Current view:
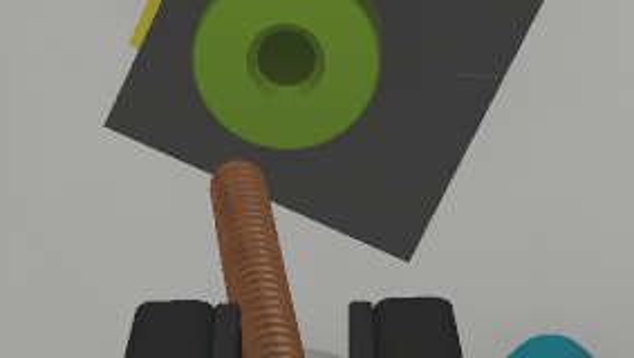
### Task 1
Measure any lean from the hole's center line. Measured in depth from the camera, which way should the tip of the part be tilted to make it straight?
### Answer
Away from the camera

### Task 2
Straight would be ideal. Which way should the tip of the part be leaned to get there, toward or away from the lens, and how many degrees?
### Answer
Away from the lens, 6°

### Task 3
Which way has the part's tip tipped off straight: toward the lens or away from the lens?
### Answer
Toward the lens, by 6°.

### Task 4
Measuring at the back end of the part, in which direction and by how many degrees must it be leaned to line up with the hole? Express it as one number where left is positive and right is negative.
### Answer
+14°

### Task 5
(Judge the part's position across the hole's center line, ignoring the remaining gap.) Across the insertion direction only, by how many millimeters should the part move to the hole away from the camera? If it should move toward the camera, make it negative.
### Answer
-6.2 mm

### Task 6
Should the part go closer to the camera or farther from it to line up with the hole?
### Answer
Closer

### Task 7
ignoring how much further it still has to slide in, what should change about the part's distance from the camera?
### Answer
make it closer

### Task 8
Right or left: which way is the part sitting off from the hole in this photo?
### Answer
left
